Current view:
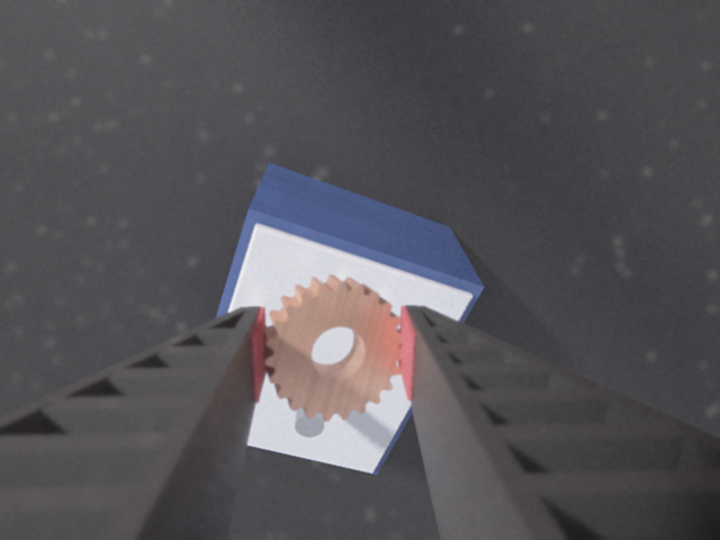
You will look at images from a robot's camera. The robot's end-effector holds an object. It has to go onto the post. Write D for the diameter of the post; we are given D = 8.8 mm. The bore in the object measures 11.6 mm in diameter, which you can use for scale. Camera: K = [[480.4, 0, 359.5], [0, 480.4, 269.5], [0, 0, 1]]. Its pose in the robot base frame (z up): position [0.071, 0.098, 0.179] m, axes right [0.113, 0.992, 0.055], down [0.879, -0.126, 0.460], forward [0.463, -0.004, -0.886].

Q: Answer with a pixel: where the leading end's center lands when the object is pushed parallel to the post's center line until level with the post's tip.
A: (329, 307)
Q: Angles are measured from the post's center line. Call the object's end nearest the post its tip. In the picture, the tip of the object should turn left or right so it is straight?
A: right
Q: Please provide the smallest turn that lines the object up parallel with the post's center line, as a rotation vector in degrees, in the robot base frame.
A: [15, 15, 0]
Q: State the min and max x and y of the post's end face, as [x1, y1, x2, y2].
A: [294, 415, 324, 437]
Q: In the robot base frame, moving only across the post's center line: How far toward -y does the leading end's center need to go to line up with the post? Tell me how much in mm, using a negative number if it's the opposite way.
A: 11.7
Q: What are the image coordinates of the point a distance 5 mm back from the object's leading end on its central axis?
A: (334, 347)
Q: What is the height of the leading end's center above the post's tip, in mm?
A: 14.4 mm
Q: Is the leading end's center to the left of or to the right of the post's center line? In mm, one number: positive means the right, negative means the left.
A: 4.4
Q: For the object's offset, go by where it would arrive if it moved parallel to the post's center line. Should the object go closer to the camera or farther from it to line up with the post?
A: Farther
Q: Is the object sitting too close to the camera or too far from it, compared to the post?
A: Too close
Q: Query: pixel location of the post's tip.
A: (309, 426)
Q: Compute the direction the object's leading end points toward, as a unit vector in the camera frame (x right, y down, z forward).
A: [-0.28, -0.17, 0.95]
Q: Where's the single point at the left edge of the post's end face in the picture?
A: (294, 426)
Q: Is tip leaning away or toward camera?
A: away
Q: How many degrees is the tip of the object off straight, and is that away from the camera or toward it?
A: 18°, away from the camera
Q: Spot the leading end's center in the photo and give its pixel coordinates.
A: (329, 340)
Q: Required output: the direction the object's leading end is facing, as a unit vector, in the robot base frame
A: [0.26, -0.26, -0.93]
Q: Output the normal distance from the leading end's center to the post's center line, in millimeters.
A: 41.9 mm
